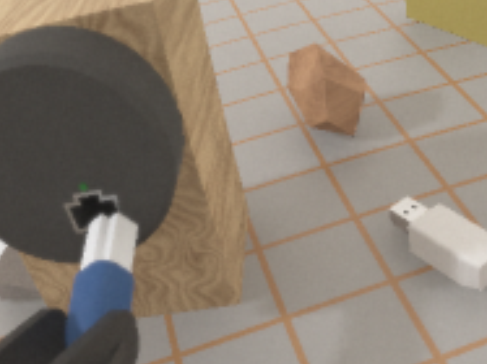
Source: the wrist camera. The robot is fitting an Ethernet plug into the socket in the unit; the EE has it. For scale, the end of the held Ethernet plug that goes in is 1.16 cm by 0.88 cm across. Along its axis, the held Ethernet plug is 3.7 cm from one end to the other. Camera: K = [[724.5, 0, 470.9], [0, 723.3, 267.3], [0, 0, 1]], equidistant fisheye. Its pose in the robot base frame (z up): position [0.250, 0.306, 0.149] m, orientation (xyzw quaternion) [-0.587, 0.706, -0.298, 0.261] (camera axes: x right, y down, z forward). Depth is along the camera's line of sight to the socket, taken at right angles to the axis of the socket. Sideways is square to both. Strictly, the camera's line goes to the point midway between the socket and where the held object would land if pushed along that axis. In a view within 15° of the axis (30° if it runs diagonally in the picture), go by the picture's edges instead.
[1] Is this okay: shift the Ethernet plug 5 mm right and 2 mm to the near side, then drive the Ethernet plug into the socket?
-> No. That move goes the wrong way. Swing the Ethernet plug's tail end 5° left and 7° to the near side, pivoting on its leading end. Twist it 30° clockwise, as seen from its tail end. Move the Ethernet plug 5 mm left and 2 mm to the near side. Then push it straight in.

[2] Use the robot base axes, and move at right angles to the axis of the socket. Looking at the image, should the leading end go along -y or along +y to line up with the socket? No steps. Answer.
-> +y

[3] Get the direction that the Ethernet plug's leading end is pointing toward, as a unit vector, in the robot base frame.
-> [0.99, 0.00, 0.15]

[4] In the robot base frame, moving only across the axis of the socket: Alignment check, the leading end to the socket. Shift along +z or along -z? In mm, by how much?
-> +z, 5 mm

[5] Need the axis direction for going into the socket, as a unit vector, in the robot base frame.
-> [1.00, 0.00, 0.00]

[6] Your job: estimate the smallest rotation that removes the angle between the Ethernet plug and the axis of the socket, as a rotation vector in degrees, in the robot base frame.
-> [0, 9, 0]
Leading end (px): [113, 229]
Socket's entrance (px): [95, 214]
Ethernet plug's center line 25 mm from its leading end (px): [99, 314]
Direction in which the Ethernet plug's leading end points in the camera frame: [-0.17, -0.78, 0.60]
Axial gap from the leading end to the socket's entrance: 1 mm
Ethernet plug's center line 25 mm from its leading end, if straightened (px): [92, 302]
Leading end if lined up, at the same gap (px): [94, 217]
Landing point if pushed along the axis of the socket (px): [114, 226]
